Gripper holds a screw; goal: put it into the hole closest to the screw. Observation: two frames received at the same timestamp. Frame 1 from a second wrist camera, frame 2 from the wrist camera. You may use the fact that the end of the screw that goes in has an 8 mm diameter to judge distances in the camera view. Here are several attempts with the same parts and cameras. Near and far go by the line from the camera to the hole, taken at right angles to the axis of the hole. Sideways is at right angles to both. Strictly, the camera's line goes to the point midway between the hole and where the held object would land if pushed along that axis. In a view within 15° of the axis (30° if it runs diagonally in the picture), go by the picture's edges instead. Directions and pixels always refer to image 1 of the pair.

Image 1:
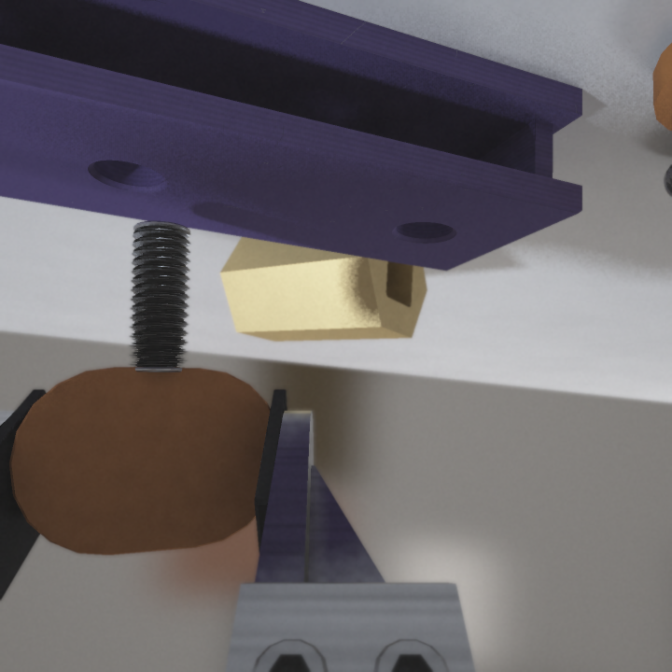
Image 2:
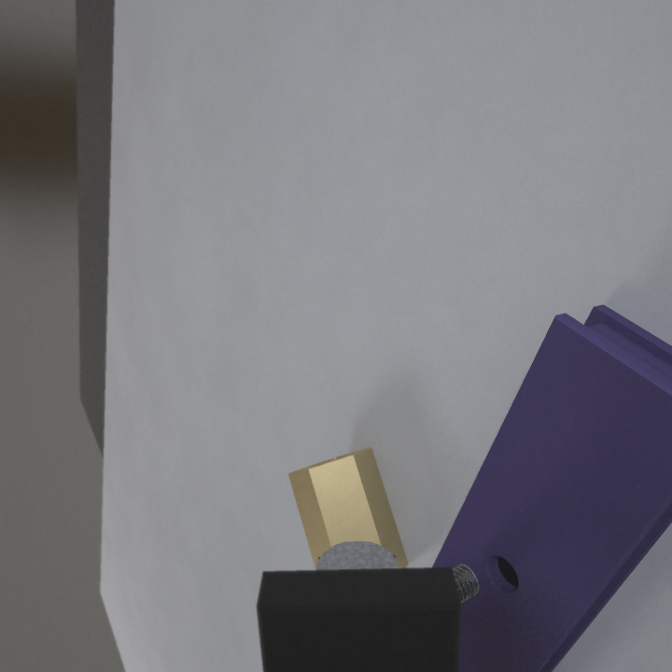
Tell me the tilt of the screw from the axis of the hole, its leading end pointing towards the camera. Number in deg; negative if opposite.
2
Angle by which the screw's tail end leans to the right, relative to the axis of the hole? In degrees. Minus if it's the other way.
5
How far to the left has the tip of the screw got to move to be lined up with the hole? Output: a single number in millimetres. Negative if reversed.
5
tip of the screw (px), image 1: (162, 228)
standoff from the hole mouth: 5 mm

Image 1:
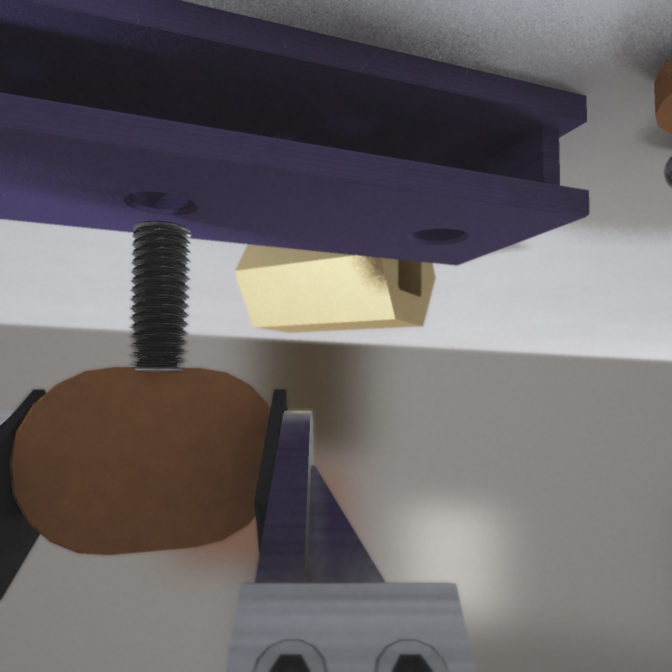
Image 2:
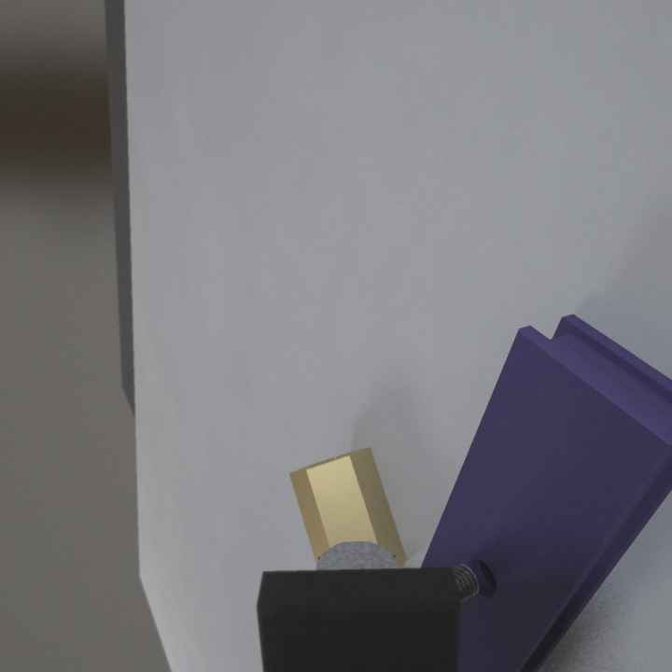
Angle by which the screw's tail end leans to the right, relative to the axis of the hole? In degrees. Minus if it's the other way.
1
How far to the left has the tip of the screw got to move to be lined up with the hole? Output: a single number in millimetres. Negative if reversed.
0
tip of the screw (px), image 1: (162, 228)
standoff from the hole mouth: 3 mm

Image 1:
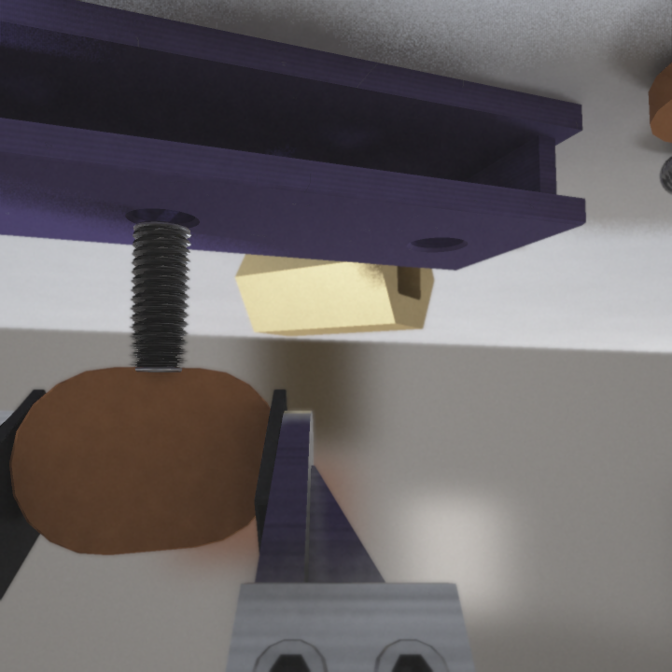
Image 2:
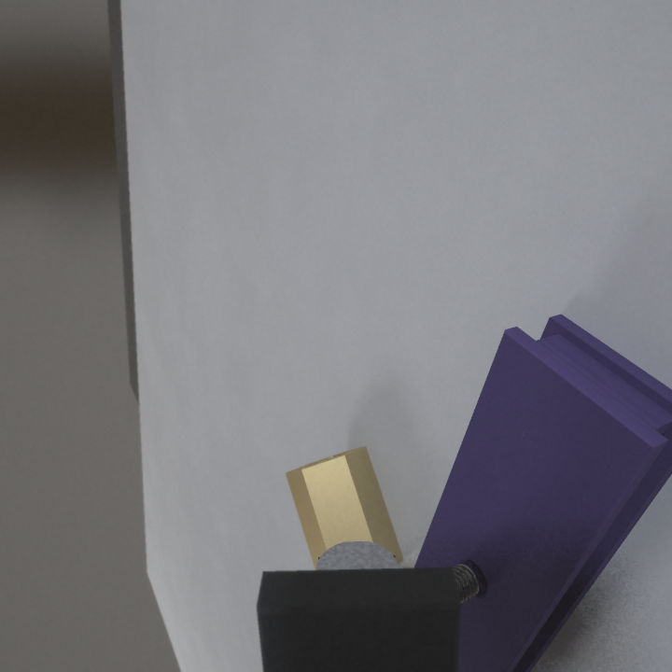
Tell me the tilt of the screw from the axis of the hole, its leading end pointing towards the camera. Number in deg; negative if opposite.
0
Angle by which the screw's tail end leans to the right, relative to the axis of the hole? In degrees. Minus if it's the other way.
0
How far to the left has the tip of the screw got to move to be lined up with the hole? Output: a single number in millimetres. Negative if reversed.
0
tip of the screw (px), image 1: (162, 228)
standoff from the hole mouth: 1 mm

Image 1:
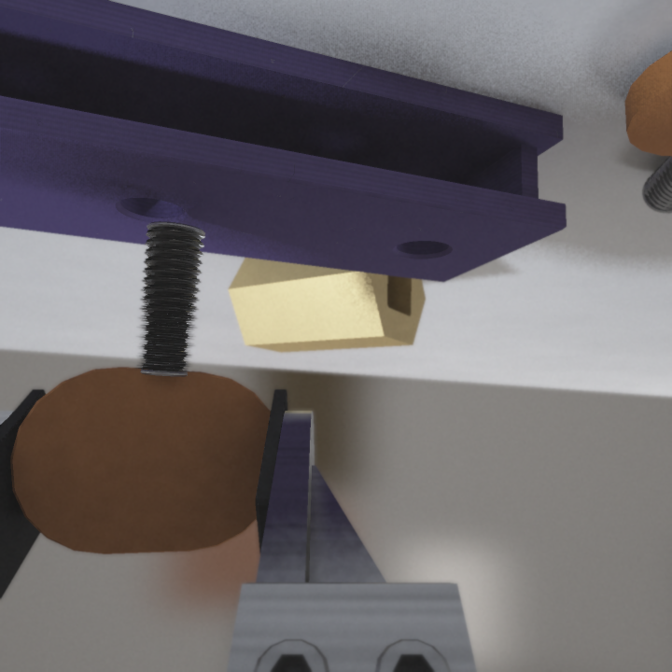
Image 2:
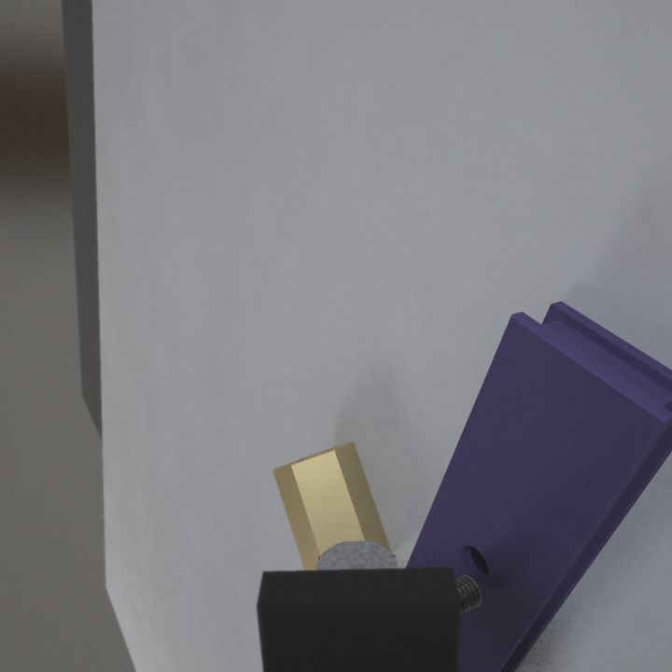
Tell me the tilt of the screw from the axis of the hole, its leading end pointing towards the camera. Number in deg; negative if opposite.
7
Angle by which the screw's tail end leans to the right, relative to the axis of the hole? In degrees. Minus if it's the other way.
-1
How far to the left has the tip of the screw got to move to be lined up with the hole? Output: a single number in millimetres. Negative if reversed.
3
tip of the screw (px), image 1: (176, 228)
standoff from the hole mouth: 3 mm
